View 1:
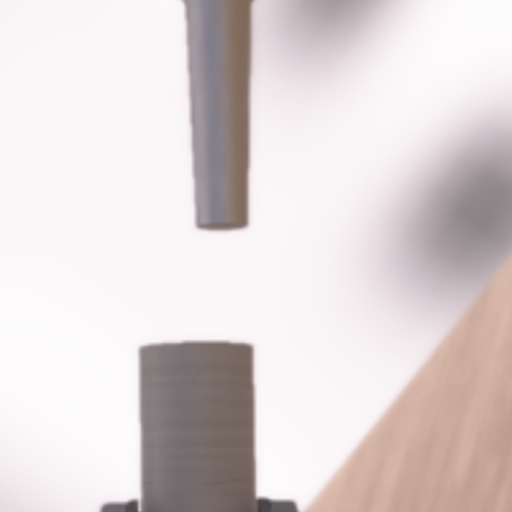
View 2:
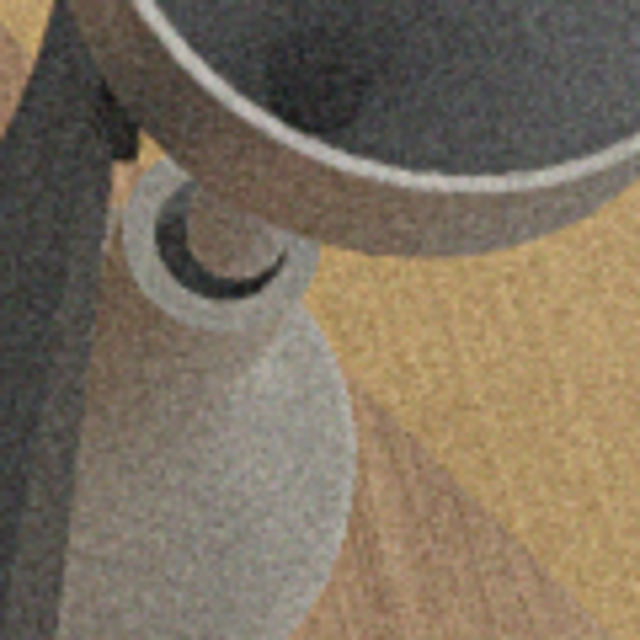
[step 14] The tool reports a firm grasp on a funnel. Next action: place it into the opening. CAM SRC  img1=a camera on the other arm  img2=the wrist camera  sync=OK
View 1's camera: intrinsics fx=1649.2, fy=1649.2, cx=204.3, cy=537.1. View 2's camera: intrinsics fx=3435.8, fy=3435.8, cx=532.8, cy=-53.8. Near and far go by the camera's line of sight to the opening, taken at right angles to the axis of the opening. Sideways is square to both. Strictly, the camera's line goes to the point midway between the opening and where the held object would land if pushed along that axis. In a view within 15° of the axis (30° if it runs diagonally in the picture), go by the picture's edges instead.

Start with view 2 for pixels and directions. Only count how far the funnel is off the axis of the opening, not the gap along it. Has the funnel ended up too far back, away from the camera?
No

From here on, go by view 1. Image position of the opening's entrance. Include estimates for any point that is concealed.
(196, 346)

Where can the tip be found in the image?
(222, 227)

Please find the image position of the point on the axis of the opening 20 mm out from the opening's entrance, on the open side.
(193, 175)

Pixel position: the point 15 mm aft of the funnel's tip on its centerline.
(220, 101)

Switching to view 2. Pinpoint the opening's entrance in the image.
(222, 236)

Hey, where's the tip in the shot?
(235, 230)

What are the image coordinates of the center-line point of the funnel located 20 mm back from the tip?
(295, 121)

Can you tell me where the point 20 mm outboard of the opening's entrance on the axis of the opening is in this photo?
(277, 135)

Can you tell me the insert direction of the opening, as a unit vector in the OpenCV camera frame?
[-0.26, 0.40, 0.88]

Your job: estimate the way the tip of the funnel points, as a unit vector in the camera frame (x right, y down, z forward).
[-0.26, 0.40, 0.88]

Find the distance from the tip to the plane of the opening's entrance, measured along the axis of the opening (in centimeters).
1.45

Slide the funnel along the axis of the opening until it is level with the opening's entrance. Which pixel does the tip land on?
(197, 299)

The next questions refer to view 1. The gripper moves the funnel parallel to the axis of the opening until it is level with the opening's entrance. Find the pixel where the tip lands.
(224, 348)
